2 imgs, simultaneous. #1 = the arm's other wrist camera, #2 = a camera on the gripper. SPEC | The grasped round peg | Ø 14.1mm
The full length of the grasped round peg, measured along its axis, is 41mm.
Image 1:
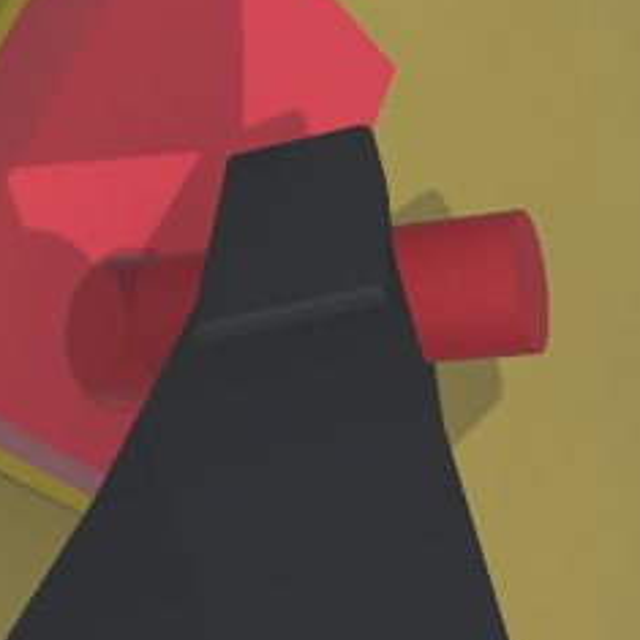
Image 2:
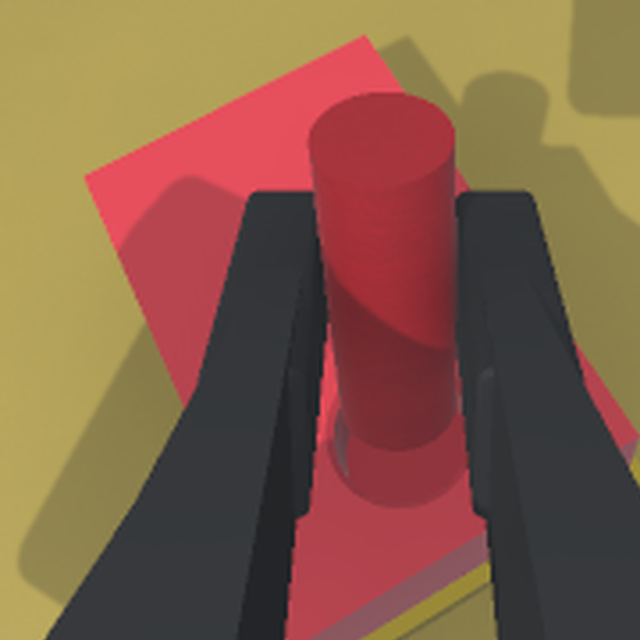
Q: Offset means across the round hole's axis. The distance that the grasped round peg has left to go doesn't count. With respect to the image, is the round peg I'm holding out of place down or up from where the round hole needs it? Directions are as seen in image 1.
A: up
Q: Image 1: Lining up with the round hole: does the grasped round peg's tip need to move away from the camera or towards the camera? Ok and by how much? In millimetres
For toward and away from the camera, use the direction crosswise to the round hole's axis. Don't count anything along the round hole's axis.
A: 2.0 mm towards
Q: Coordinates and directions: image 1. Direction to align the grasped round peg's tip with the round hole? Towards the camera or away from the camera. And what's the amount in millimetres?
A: 2.0 mm towards
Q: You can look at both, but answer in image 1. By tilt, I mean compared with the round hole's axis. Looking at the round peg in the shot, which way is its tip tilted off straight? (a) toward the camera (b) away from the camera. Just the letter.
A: a
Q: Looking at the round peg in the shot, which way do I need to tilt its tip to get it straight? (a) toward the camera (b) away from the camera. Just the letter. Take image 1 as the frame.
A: b
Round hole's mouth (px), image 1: [132, 329]
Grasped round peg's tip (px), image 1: [168, 318]
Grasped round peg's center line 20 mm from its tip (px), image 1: [332, 301]
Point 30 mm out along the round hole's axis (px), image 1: [335, 347]
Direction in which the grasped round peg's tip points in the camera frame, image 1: [-0.92, 0.16, 0.37]
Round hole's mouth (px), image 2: [400, 428]
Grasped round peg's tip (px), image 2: [398, 399]
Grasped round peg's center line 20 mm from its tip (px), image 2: [391, 286]
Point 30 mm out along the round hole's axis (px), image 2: [369, 343]
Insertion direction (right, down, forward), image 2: [0.11, 0.53, 0.84]
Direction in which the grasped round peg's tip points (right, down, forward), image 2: [0.04, 0.78, 0.62]
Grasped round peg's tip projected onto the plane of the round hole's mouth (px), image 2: [401, 408]
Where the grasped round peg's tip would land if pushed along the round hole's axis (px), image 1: [148, 316]
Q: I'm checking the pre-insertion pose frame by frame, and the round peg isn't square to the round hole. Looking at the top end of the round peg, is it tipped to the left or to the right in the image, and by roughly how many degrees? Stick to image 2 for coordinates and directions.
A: To the right, about 9.4°
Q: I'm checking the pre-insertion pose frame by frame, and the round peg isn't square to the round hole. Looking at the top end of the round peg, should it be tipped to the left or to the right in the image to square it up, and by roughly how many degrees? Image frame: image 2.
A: To the left, about 9.4°
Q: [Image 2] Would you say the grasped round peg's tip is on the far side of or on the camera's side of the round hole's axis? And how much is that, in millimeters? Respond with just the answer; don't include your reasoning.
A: 2.3 mm to the far side
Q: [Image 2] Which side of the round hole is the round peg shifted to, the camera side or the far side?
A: The far side, 2.3 mm.
